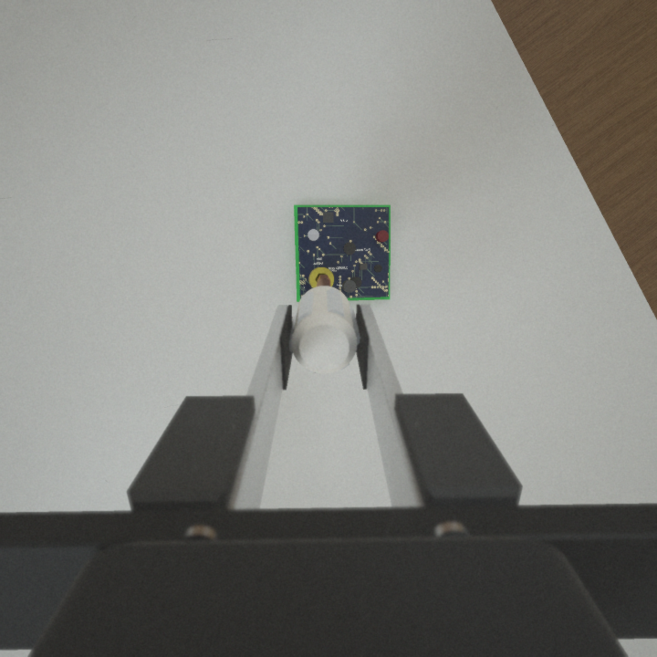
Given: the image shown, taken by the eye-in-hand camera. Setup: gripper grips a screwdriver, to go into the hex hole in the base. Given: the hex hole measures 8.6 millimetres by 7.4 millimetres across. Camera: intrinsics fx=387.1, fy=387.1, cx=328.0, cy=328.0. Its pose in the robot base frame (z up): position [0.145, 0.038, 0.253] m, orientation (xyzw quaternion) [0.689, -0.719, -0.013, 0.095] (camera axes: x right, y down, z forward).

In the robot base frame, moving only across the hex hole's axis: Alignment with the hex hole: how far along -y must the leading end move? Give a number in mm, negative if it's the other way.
0.1

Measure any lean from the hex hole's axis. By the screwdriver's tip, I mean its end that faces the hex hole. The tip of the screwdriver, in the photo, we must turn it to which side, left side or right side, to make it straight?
left

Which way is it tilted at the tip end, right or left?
right

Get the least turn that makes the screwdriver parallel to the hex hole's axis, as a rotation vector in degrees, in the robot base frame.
[6, 12, 0]

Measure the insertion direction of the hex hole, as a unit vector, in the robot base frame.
[0.00, 0.00, -1.00]

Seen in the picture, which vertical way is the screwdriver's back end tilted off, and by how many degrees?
Down, 13°

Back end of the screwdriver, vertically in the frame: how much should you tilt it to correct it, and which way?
13°, up
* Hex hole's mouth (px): (322, 279)
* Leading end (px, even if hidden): (323, 280)
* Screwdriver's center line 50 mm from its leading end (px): (324, 307)
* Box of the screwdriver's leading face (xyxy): [318, 275, 329, 285]
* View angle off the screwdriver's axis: 14°
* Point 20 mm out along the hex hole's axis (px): (325, 280)
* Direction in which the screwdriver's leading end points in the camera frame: [-0.01, -0.36, 0.93]

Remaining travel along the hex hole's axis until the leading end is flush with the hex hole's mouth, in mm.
Can't tell exactly from nearly end-on: about 6 to 30 mm. A look from the side would settle it.
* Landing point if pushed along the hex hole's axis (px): (322, 279)
